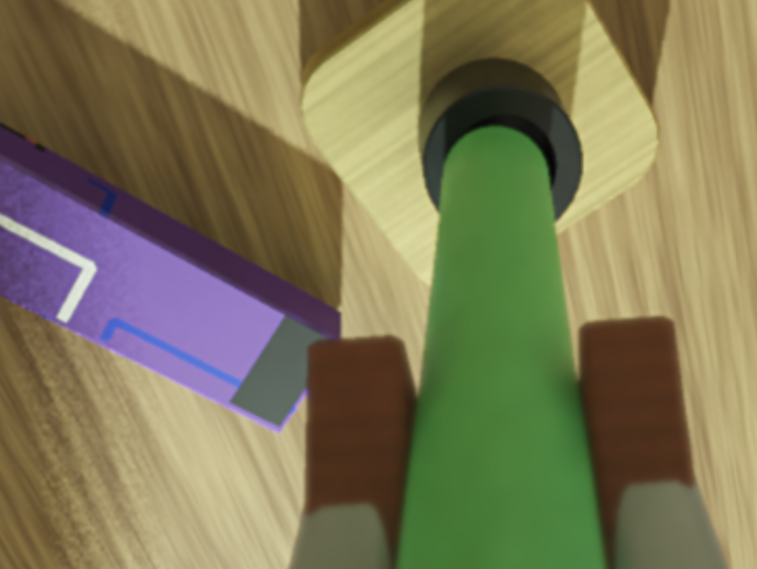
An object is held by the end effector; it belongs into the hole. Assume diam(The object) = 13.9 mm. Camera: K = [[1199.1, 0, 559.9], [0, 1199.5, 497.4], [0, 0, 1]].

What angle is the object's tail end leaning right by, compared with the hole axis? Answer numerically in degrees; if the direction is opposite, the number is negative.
-4.6
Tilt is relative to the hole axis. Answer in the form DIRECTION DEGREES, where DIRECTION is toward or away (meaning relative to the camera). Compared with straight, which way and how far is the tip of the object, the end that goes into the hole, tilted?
away 4.6
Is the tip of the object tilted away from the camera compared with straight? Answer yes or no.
yes
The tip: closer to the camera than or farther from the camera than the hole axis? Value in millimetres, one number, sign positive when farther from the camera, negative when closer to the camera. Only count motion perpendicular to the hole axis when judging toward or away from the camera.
0.4
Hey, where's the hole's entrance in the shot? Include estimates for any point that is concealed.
(503, 168)
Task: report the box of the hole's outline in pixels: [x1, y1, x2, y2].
[450, 114, 556, 219]
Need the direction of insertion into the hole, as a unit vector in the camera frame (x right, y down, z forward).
[-0.15, -0.56, 0.81]
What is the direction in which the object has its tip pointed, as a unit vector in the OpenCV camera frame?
[-0.05, -0.52, 0.85]
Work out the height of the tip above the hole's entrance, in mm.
2.2 mm
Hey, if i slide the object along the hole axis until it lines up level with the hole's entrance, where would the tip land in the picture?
(494, 174)
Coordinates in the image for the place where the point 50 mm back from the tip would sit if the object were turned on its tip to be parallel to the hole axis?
(549, 356)
